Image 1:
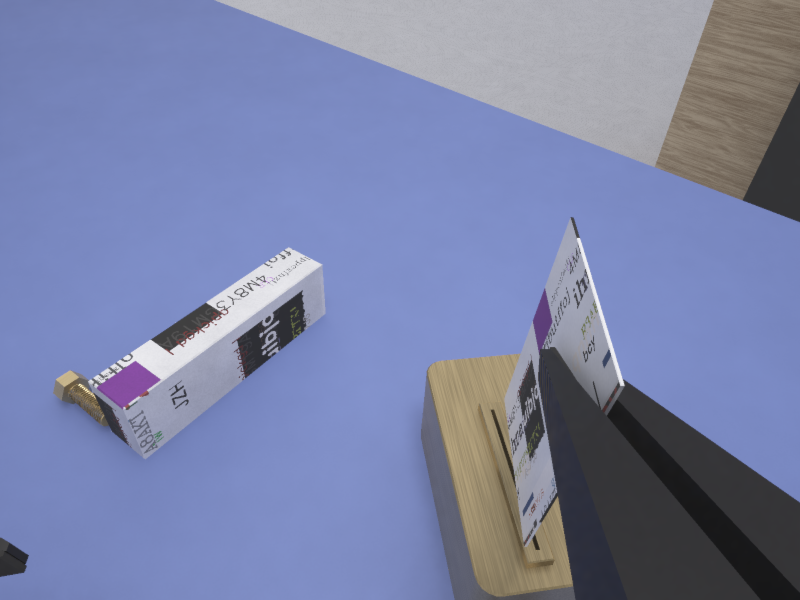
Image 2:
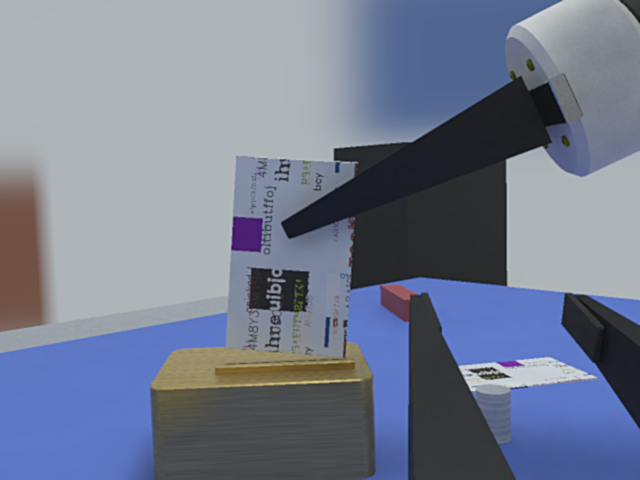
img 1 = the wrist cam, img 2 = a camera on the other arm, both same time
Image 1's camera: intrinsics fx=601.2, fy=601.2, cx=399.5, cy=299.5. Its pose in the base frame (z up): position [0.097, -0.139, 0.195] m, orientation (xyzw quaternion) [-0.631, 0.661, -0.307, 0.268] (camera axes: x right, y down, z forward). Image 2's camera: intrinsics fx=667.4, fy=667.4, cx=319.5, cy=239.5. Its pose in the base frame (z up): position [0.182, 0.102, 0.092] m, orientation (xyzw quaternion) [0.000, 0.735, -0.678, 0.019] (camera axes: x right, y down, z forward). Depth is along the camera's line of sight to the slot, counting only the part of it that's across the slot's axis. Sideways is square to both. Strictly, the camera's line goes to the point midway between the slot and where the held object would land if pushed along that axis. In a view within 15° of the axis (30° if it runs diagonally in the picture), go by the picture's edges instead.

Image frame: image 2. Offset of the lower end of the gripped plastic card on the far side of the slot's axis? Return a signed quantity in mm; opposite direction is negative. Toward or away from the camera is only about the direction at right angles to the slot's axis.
-0.2
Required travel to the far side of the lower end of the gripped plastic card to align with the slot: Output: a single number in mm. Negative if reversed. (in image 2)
0.2
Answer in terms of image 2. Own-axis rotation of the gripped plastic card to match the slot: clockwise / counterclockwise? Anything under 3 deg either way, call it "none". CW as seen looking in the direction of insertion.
counterclockwise
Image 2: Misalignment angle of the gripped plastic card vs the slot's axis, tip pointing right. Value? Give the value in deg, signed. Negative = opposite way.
-5
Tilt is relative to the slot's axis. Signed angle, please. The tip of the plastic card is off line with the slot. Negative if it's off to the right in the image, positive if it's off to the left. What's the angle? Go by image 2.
5°
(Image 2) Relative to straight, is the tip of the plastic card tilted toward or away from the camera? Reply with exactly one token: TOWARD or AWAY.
TOWARD
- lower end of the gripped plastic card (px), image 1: (514, 466)
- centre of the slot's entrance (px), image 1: (512, 472)
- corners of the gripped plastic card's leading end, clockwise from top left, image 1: (504, 402), (506, 402), (526, 542), (523, 542)
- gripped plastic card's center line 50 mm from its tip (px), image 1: (553, 379)
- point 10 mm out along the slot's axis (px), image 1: (517, 456)
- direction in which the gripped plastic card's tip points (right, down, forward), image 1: [-0.08, 0.68, 0.73]
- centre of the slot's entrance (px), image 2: (285, 361)
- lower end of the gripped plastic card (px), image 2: (285, 352)
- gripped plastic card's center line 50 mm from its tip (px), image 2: (291, 240)
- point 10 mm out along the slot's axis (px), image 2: (284, 339)
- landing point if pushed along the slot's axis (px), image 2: (285, 361)
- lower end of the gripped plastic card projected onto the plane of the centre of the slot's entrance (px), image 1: (512, 473)
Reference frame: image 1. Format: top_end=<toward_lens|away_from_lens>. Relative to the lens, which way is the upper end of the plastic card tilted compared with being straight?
top_end=toward_lens
